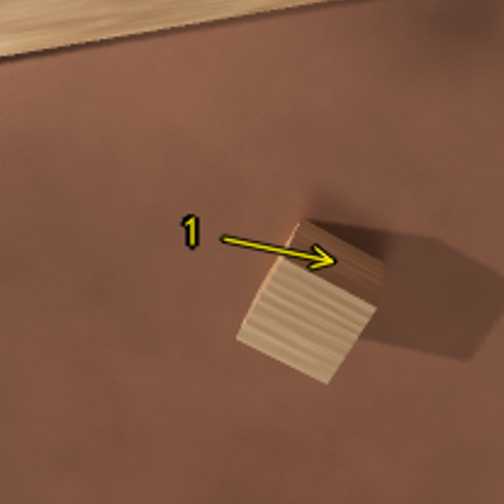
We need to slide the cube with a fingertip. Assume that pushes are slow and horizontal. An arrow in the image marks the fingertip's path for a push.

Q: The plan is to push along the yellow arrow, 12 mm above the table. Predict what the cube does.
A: It slides, and turns clockwise by about 50° (seen from above).
